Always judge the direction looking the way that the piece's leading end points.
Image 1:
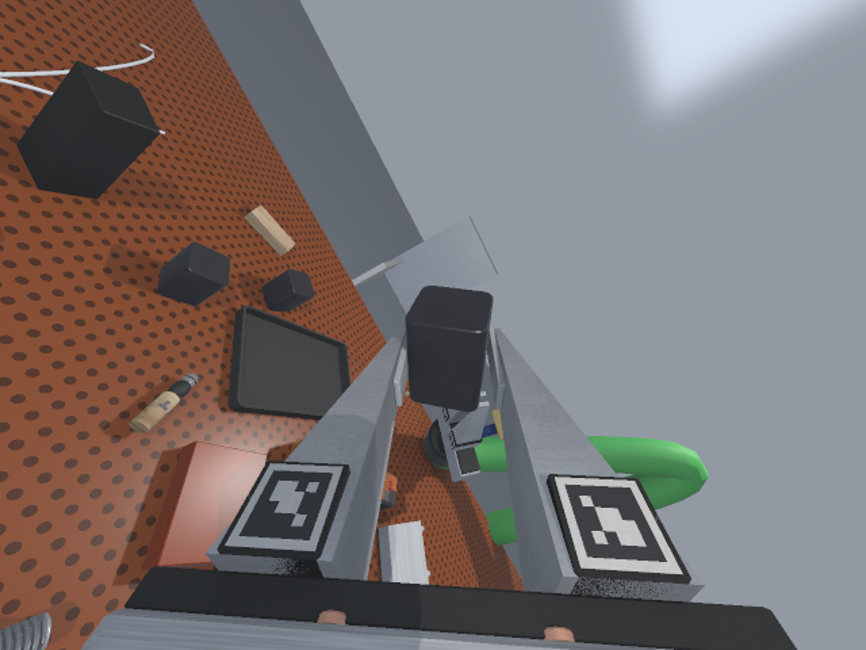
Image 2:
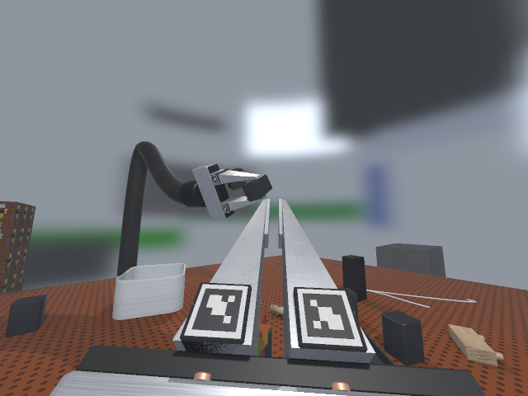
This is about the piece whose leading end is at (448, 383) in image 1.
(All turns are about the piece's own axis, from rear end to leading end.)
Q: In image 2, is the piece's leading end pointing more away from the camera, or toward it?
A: Toward
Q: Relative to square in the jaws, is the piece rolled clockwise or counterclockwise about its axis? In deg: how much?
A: Clockwise, 10 degrees
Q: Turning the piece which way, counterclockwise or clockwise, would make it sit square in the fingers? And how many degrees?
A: Counterclockwise, 10 degrees
